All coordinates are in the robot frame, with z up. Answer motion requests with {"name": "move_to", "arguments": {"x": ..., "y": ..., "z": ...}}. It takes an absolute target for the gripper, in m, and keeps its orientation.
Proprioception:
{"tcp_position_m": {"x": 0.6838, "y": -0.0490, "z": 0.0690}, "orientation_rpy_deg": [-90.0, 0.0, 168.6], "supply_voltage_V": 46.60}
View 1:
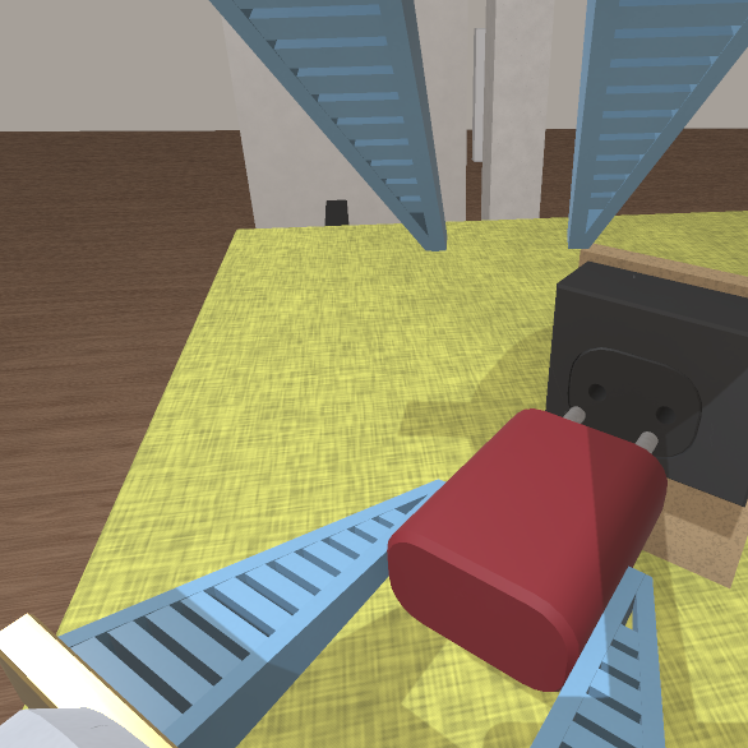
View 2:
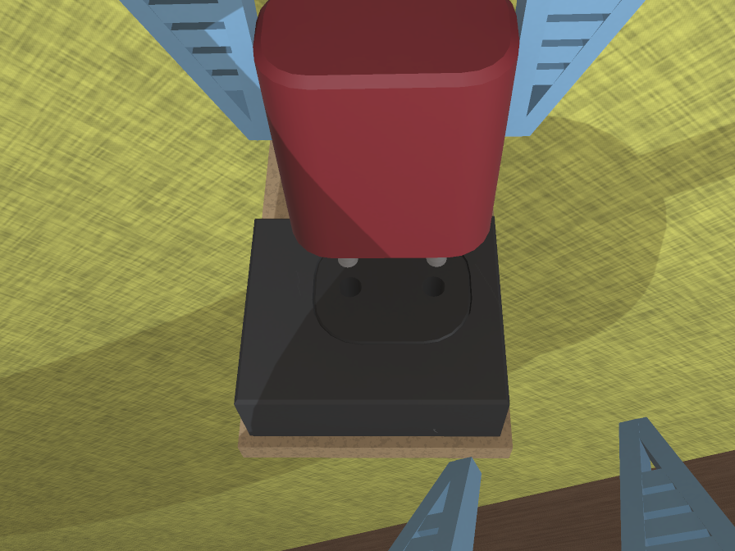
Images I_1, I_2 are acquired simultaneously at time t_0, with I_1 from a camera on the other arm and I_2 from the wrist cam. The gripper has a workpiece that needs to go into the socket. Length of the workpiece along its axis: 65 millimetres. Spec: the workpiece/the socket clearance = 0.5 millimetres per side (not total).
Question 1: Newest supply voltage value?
46.60 V
